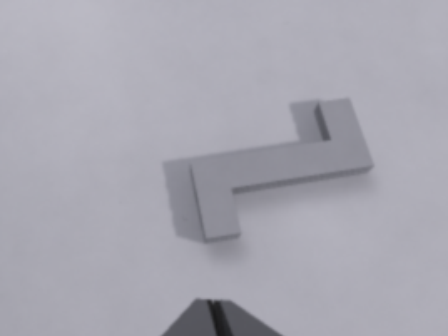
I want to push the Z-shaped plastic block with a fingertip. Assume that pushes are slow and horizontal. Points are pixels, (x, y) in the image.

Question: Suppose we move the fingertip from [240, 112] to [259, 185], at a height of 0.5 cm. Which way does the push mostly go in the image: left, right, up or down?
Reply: down

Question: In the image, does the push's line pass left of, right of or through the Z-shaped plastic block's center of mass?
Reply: Left of it

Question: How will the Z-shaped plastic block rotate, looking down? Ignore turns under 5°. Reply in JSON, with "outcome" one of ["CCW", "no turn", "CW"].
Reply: {"outcome": "CCW"}
